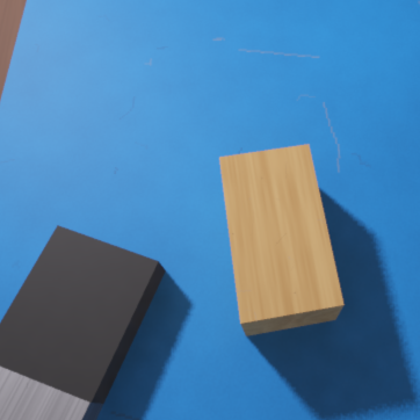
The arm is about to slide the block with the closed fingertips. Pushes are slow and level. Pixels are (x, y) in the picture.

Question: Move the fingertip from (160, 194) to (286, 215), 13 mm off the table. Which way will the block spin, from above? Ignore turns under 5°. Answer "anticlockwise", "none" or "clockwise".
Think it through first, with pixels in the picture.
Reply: In the picture, it goes mostly right.
The center of mass is at (277, 239).
The push's line passes above the center of mass.
Pushing right, above the center of mass, turns it clockwise.
Answer: clockwise
